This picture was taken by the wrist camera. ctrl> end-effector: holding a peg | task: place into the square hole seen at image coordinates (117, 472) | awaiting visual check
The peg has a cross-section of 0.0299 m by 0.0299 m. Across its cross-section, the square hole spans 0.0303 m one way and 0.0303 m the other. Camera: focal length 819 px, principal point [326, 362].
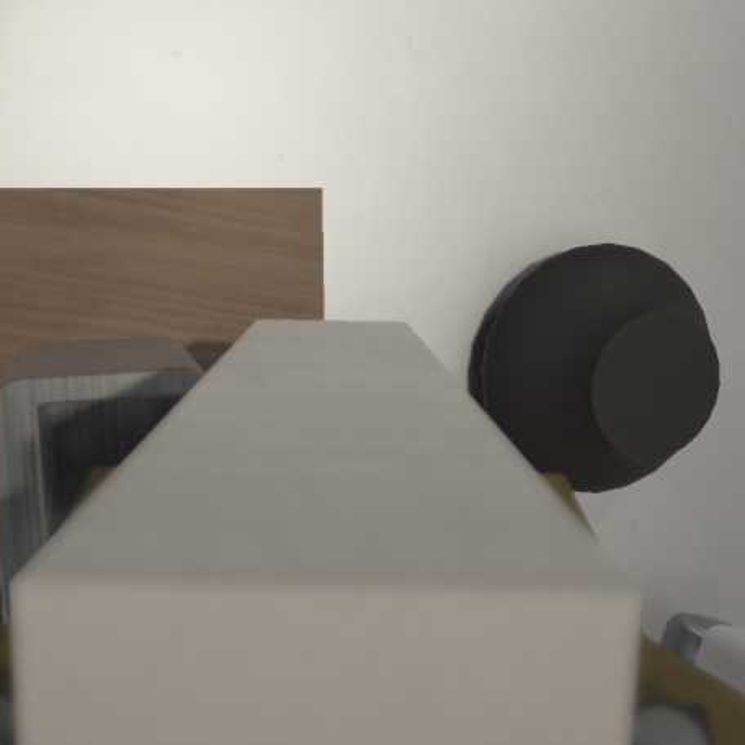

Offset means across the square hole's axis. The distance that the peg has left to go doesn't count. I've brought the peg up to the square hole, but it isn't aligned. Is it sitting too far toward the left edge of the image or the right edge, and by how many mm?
The right edge, 42.3 mm

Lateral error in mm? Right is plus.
42.3 mm

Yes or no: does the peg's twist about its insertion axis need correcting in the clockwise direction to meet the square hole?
No

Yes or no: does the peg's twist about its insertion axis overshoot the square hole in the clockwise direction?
Yes

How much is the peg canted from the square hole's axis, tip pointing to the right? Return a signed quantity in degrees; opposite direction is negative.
17

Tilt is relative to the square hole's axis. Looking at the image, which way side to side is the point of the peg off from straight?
Right

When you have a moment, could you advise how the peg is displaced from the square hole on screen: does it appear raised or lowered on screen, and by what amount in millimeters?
Raised, 17.9 mm

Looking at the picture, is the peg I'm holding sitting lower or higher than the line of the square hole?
higher

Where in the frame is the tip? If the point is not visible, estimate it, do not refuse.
[330, 393]

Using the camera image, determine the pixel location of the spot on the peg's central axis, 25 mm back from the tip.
[329, 420]

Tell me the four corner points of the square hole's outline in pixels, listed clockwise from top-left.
[36, 407], [186, 397], [191, 531], [47, 548]

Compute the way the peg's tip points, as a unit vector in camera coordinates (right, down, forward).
[0.01, -0.15, 0.99]

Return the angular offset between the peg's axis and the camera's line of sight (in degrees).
11

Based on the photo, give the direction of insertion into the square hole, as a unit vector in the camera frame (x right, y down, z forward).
[-0.28, -0.15, 0.95]

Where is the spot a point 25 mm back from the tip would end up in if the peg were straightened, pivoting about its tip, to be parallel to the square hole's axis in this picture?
[370, 419]

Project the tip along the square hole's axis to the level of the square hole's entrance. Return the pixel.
[309, 379]

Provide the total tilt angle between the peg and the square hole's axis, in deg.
17
